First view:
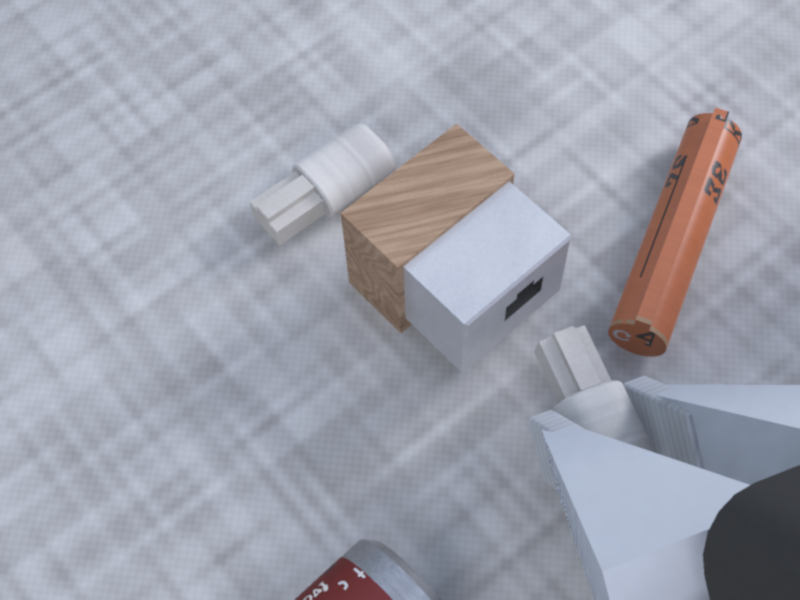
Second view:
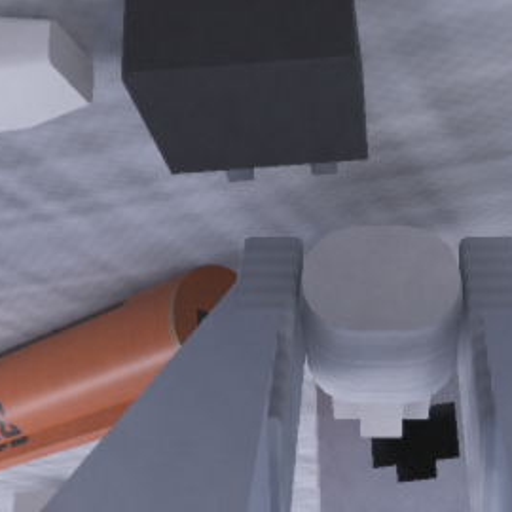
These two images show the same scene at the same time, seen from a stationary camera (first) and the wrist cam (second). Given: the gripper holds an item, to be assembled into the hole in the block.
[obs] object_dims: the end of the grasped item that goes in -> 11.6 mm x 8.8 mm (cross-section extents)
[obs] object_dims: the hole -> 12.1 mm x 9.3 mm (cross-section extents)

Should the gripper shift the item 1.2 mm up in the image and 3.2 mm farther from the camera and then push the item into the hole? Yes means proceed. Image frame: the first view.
No. That move goes the wrong way. Tilt the item's rear end 21.3 degrees up in the image and 2.6 degrees farther from the camera, pivoting on its leading end. Twist it 2.7 degrees counterclockwise, as seen from its rear end. Move the item 1.2 mm up in the image and 3.2 mm closer to the camera. Then slide it straight in.
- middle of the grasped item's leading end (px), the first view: (558, 337)
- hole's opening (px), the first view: (523, 298)
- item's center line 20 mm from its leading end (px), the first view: (595, 415)
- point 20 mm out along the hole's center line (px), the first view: (586, 356)
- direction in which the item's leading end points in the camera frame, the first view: [-0.37, -0.86, 0.34]
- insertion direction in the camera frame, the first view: [-0.67, -0.65, 0.36]
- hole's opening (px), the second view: (413, 435)
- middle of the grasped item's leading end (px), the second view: (381, 393)
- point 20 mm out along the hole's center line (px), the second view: (359, 410)
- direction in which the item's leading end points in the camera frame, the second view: [0.00, 0.55, 0.83]
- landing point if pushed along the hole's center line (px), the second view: (411, 408)
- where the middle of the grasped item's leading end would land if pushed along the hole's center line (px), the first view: (523, 305)

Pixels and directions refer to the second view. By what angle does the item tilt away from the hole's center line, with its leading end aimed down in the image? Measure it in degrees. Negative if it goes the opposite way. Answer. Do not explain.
15.5

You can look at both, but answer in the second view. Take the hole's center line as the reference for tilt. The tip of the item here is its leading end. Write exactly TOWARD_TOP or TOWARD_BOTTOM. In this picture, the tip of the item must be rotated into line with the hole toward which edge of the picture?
TOWARD_TOP

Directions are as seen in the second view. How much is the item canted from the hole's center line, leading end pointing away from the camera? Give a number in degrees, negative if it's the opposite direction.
15.0

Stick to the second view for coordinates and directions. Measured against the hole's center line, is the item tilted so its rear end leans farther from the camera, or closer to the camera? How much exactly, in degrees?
closer, 15.0 degrees
